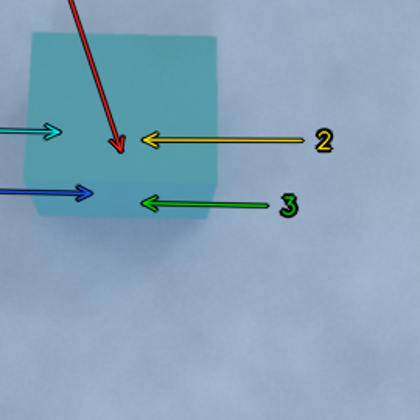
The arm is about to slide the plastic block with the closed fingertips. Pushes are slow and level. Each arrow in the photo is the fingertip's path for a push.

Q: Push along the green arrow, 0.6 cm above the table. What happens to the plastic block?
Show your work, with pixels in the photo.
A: The push goes from (266, 205) to (143, 203).
In the photo, it goes mostly left.
The center of mass is at (123, 130). Projected to the push's height, it's at (124, 144).
The push's line passes below the center of mass.
Pushing left, below the center of mass, turns it clockwise.
Answer: It slides, and turns clockwise by about 30° (seen from above).
